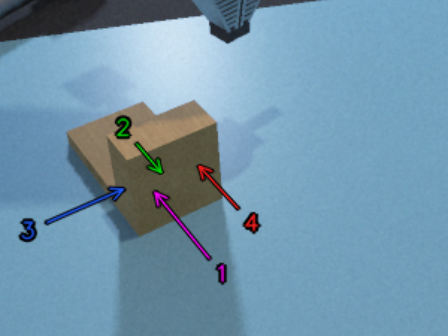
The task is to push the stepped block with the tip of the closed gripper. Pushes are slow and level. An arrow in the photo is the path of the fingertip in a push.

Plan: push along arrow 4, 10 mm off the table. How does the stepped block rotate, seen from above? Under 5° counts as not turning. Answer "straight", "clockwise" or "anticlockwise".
anticlockwise
